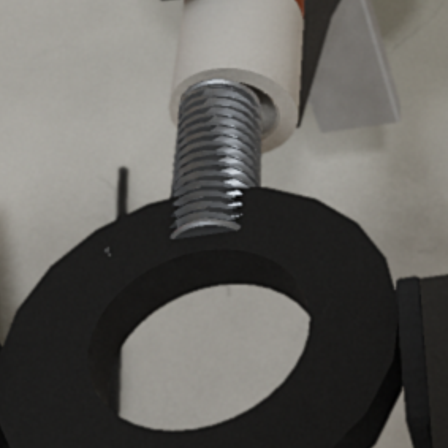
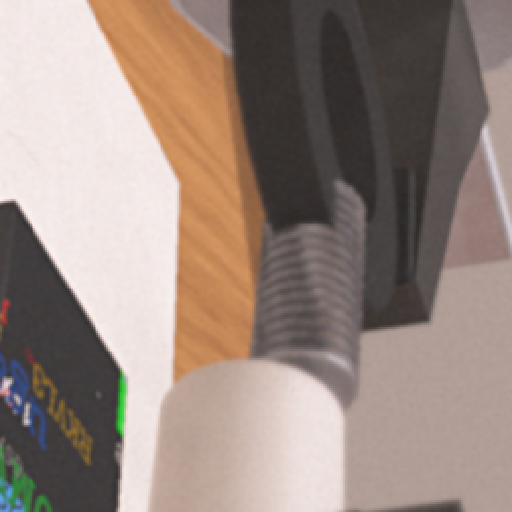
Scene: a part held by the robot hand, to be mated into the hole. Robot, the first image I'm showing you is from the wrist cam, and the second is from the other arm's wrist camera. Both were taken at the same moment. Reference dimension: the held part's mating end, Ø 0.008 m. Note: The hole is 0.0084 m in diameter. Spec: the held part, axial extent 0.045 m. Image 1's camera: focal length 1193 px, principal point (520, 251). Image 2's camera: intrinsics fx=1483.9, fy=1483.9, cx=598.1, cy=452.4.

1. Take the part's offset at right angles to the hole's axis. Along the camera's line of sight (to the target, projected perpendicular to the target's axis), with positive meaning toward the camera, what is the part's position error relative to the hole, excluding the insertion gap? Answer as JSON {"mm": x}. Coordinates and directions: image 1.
{"mm": 3.3}

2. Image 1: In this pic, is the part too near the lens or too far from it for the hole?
Too near

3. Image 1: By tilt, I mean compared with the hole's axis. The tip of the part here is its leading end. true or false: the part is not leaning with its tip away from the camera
false

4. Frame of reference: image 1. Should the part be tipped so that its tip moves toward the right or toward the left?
Its tip should move toward the right.

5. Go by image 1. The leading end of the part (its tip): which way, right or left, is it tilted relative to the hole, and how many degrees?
Left, 2°

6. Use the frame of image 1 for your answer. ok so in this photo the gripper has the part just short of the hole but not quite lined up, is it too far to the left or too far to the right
too far to the left
